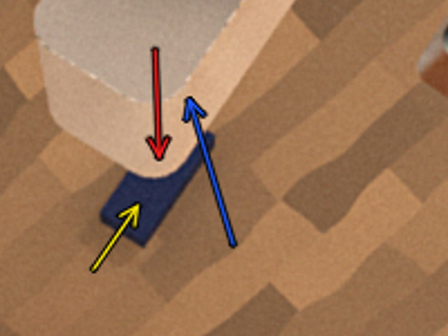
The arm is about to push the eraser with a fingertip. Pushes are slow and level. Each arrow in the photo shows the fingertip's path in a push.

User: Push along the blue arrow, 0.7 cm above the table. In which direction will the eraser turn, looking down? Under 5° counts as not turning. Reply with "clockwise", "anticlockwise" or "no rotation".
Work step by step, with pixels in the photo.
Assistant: The push goes from (233, 244) to (189, 100).
In the photo, it goes mostly up.
The center of mass is at (157, 178).
The push's line passes right of the center of mass.
Pushing up, right of the center of mass, turns it counterclockwise.
Answer: anticlockwise
